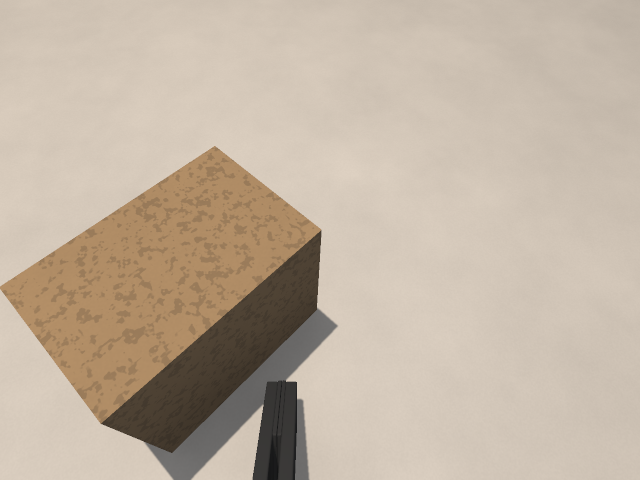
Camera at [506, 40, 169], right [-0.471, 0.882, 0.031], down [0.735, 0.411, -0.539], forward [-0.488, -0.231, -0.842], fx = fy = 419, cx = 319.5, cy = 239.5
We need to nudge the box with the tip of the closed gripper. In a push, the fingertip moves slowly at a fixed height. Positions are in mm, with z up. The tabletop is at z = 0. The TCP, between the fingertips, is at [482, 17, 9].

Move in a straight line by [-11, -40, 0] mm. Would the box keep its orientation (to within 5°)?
Yes

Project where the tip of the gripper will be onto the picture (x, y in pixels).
[211, 327]

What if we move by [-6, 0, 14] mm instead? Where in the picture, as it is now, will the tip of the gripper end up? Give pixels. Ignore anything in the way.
[289, 378]

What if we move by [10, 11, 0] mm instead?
[294, 445]
